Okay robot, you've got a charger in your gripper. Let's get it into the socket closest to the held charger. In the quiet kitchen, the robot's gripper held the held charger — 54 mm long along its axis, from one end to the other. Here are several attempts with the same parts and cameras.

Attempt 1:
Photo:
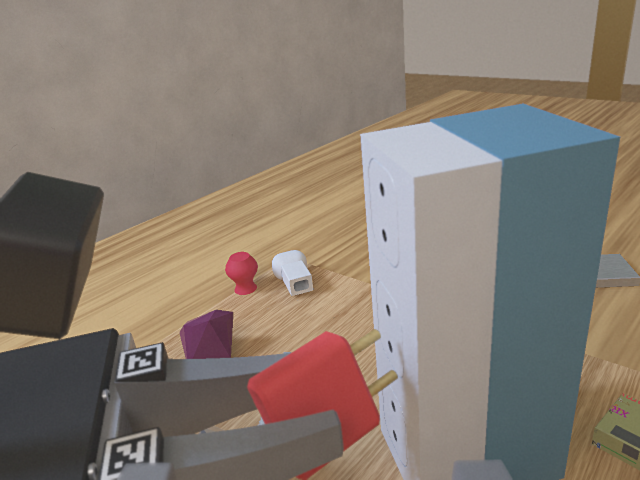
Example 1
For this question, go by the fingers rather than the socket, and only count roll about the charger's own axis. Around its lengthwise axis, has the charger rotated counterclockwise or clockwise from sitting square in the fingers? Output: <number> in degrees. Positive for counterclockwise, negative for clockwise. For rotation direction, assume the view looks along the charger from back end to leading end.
18.5
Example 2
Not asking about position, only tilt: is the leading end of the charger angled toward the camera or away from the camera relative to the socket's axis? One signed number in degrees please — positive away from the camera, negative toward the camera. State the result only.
11.9
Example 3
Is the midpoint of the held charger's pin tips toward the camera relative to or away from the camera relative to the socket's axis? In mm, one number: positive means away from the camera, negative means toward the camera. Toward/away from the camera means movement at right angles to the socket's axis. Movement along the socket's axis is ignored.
-7.7
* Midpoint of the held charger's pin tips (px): (386, 353)
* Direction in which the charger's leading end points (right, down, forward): [0.80, -0.43, 0.41]

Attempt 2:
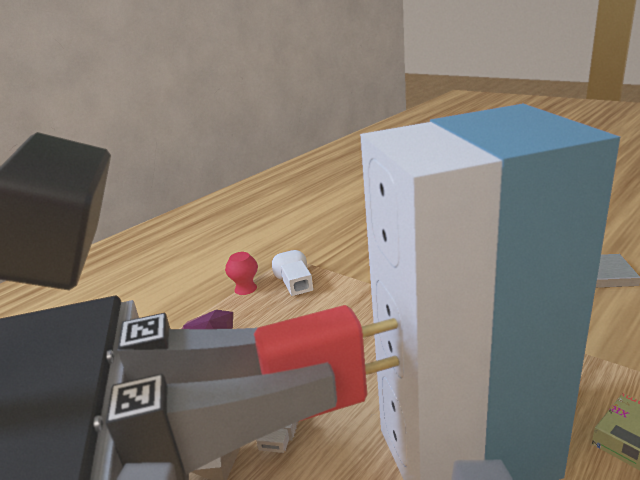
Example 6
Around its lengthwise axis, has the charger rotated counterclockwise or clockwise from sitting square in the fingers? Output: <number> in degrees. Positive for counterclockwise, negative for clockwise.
0.0
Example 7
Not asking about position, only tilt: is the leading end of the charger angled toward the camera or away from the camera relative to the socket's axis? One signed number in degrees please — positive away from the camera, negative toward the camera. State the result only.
2.2
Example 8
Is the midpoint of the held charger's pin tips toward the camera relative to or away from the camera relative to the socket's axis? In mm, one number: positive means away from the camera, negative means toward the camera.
-10.8
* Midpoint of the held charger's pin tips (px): (397, 342)
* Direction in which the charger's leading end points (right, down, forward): [0.95, -0.22, 0.21]

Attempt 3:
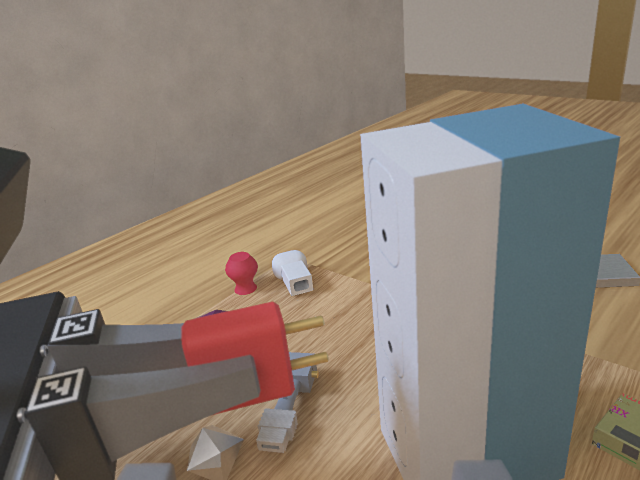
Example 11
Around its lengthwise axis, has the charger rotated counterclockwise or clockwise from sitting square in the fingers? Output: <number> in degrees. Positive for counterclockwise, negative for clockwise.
0.0
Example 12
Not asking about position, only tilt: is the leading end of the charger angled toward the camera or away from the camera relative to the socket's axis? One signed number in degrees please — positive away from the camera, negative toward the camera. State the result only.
0.0
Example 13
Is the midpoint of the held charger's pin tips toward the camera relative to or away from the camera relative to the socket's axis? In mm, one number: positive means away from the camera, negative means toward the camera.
-1.7
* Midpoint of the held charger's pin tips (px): (325, 338)
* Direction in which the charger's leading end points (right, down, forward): [0.97, -0.20, 0.16]

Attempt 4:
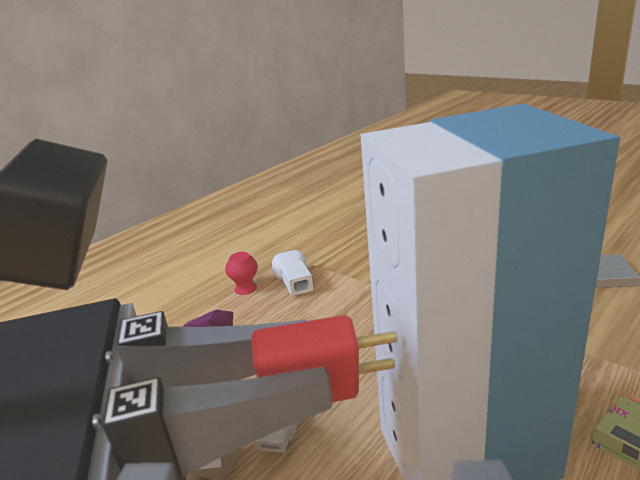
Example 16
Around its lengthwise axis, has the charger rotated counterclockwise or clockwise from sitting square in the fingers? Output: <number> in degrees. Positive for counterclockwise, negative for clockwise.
-18.0
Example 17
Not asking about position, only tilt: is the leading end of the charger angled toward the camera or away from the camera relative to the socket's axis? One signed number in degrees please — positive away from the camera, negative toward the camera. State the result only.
-4.0
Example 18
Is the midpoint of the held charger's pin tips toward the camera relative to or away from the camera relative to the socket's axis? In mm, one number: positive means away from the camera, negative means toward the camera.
-10.9
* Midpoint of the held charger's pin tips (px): (395, 350)
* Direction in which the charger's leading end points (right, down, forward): [0.98, -0.15, 0.08]

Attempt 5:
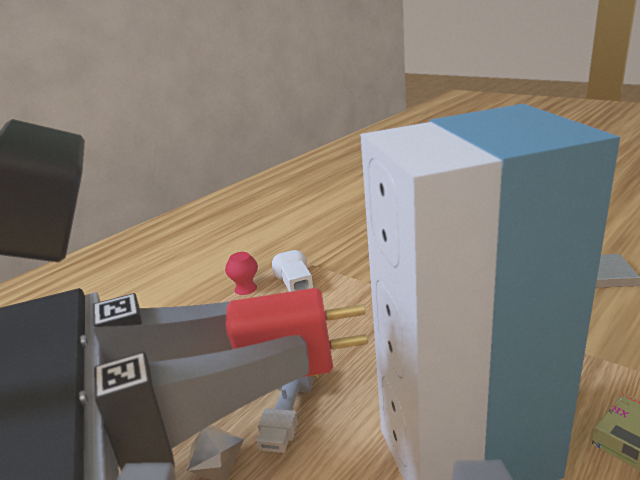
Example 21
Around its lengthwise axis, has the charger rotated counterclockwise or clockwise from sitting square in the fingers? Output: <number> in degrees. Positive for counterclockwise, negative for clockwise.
-12.8
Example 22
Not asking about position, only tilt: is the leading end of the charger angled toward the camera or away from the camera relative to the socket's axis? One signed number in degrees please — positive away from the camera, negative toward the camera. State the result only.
-8.1
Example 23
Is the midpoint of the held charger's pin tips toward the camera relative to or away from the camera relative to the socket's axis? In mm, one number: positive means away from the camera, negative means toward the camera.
-3.2
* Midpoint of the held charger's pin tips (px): (366, 324)
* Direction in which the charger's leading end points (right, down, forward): [0.99, -0.15, 0.01]
